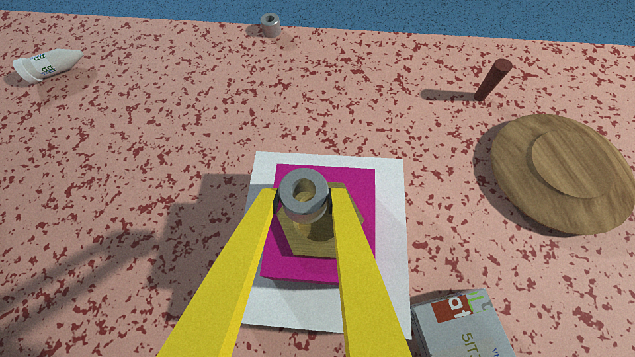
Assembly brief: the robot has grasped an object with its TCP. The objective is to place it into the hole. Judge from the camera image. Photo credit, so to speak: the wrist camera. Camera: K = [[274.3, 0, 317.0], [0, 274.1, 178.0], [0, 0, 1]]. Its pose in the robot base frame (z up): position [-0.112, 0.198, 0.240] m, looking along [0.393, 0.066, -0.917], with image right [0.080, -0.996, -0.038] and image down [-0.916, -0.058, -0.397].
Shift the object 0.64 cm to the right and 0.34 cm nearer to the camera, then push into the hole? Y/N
No. Swing the object's back end 2° to the left, pivoting on its lower end. Then make that move, and guide it straight in.
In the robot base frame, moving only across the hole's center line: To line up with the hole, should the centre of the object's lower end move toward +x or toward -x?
-x
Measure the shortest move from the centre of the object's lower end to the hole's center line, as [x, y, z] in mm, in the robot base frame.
[-1.7, -7.0, 0.0]
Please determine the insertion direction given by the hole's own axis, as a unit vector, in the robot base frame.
[0.00, 0.00, -1.00]
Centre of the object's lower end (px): x=305, y=201
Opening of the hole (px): x=319, y=216
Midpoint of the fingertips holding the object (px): x=304, y=192
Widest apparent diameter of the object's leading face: 45 px
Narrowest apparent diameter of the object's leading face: 42 px
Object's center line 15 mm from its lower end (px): x=303, y=191
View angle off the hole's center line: 15°
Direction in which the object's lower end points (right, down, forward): [0.00, 0.39, 0.92]
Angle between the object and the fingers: 45°
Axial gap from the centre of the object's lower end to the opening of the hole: 2.06 cm
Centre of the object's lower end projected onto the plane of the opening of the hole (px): x=307, y=213
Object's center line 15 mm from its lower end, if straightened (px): x=302, y=191
